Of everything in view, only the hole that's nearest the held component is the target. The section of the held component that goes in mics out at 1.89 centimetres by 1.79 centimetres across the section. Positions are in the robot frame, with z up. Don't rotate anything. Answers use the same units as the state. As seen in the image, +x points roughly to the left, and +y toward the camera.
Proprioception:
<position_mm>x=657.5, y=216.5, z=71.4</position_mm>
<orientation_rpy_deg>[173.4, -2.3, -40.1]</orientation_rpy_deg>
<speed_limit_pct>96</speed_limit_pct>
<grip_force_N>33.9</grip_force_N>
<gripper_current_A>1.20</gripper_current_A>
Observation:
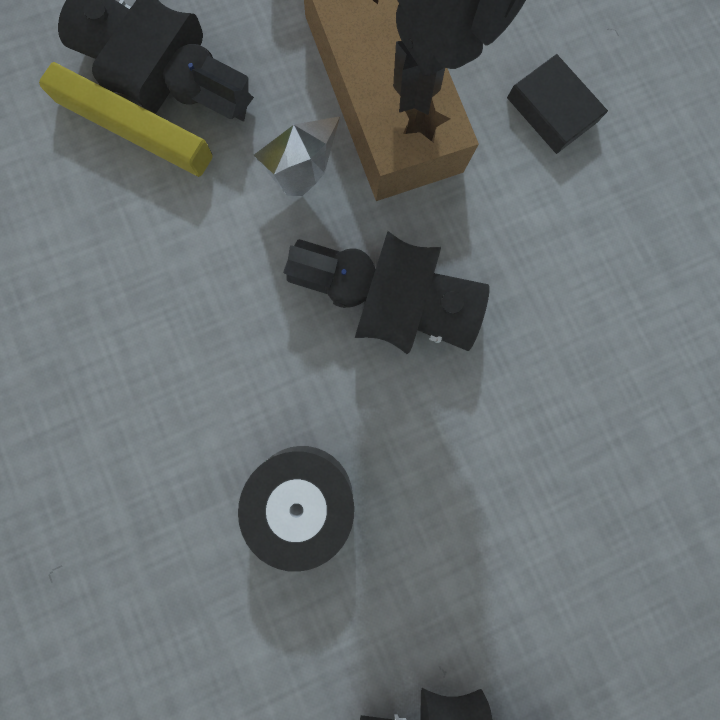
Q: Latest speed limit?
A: 96%

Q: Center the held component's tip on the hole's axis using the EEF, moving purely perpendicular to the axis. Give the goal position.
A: x=652.4, y=220.1, z=71.4

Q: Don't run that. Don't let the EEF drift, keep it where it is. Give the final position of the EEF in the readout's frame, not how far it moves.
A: x=657.5, y=216.5, z=71.4
